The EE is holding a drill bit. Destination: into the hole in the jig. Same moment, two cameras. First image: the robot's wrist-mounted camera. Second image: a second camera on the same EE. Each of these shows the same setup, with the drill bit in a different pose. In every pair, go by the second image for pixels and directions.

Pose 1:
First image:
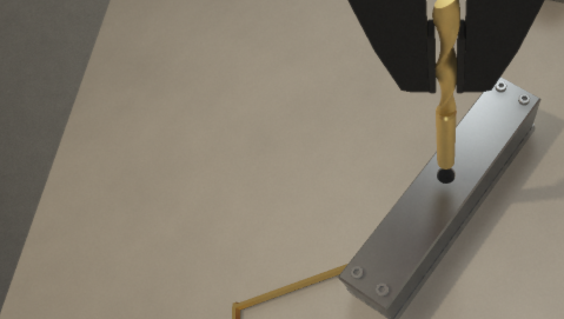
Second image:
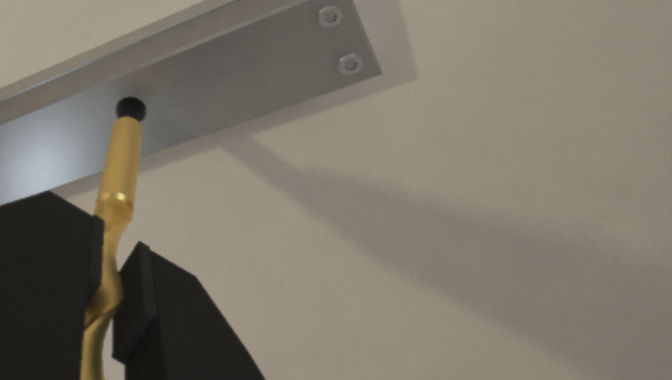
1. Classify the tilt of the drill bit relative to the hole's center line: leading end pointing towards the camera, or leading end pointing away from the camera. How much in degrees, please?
away, 0.1°
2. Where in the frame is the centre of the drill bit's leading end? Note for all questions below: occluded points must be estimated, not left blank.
x=127, y=128
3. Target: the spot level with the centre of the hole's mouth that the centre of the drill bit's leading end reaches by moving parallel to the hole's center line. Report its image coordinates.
x=130, y=110

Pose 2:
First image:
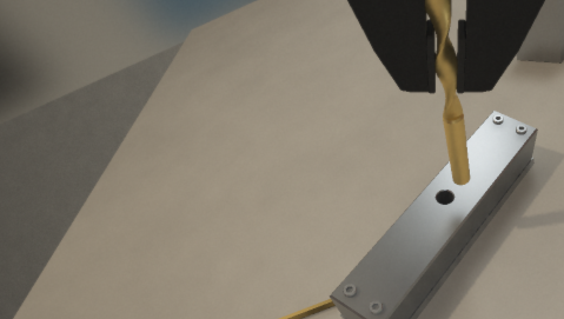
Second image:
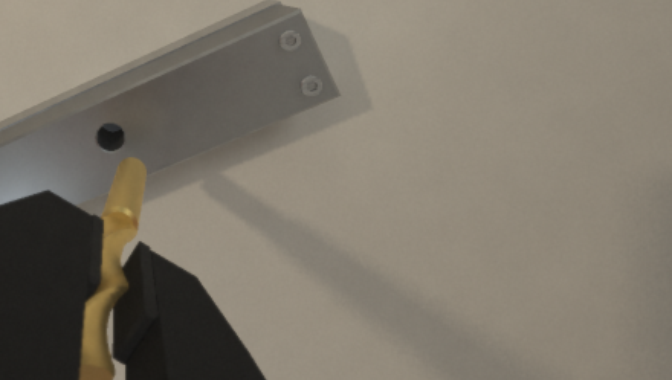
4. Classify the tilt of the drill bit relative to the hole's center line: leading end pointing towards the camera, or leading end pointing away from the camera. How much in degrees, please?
away, 2.7°
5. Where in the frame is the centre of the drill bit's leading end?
x=132, y=170
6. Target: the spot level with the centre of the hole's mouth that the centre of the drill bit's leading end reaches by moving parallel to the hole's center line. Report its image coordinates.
x=131, y=154

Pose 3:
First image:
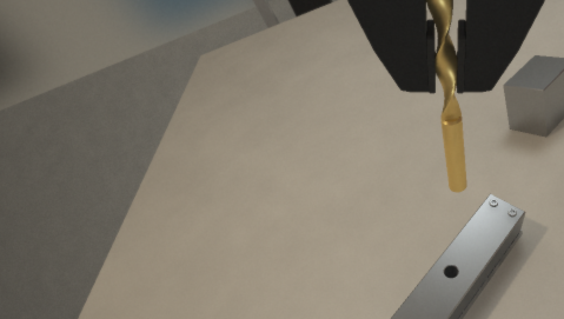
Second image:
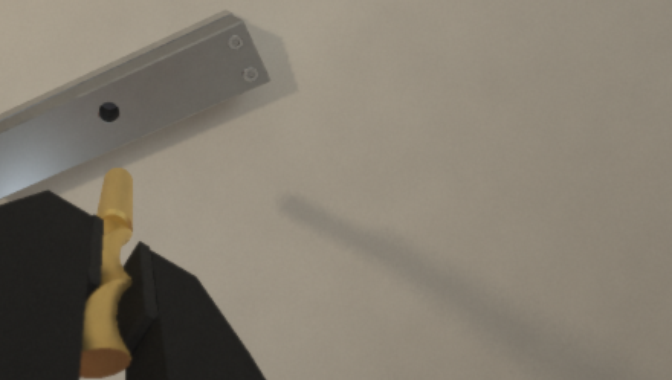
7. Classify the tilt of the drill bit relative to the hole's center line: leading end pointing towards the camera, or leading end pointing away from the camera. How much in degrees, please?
away, 7.6°
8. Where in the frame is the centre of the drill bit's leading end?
x=118, y=181
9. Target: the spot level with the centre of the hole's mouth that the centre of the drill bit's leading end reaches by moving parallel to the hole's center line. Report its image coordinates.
x=117, y=108

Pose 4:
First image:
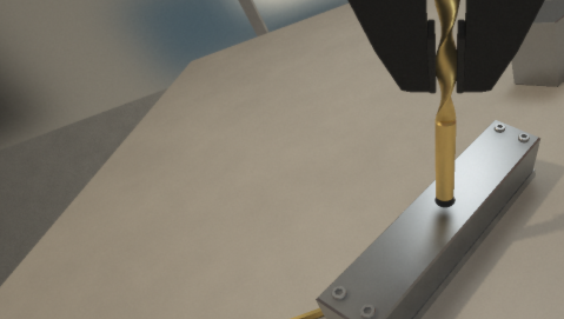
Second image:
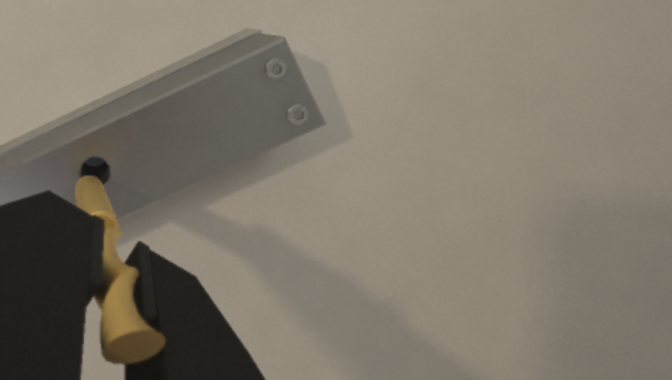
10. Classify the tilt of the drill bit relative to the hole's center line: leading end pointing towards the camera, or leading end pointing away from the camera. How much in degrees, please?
away, 6.0°
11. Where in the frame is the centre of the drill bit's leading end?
x=88, y=189
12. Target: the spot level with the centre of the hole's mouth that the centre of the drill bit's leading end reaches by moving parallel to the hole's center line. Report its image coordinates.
x=88, y=182

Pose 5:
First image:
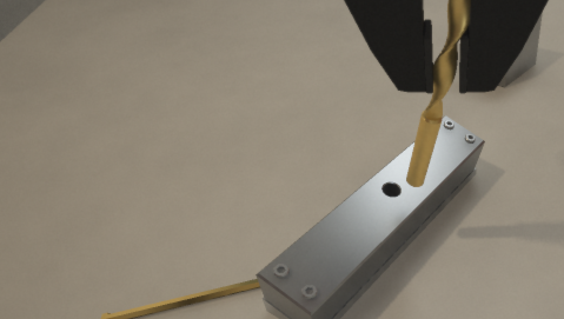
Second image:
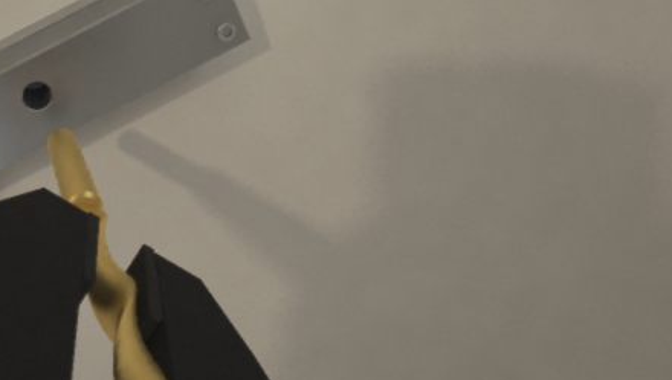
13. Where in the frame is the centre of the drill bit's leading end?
x=61, y=140
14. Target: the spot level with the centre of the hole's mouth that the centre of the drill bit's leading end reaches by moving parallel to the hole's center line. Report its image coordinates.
x=56, y=123
